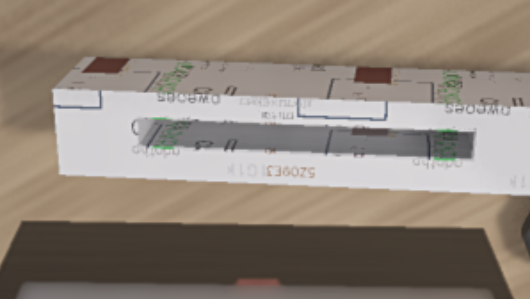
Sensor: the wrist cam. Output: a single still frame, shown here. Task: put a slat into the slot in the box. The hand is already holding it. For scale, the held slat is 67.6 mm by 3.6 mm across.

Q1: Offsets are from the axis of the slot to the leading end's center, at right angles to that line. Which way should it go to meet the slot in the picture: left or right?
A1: Right

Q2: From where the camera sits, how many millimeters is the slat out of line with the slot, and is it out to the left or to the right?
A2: 3 mm, to the left

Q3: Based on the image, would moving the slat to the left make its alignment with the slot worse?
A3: Yes

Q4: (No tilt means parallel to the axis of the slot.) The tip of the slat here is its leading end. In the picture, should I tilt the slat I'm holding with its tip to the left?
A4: No

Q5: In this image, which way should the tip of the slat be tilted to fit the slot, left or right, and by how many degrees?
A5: Right, 6 degrees

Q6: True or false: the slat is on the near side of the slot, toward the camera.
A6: True
